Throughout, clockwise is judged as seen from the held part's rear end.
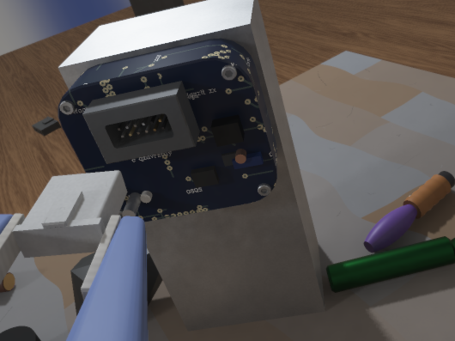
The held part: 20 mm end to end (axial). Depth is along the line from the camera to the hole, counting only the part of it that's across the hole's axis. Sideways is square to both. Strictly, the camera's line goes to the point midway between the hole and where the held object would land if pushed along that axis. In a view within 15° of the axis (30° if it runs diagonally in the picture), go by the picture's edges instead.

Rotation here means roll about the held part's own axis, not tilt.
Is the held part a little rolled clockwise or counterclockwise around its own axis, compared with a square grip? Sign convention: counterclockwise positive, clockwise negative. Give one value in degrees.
7

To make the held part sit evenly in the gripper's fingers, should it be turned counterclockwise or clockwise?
clockwise

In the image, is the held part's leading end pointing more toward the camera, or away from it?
away
